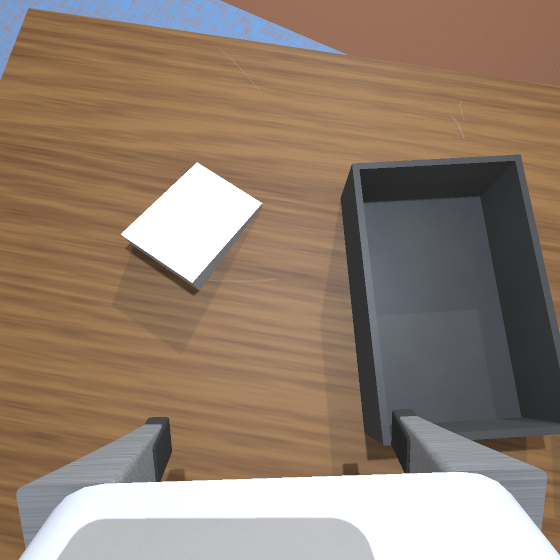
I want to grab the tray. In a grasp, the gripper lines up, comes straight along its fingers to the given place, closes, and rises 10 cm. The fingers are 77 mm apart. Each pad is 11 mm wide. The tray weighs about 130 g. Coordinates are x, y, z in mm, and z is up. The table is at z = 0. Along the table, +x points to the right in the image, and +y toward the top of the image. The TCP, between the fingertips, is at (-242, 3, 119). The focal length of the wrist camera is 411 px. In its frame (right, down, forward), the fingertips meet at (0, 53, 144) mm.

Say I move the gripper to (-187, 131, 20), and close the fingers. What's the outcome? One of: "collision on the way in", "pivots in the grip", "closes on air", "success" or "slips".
success
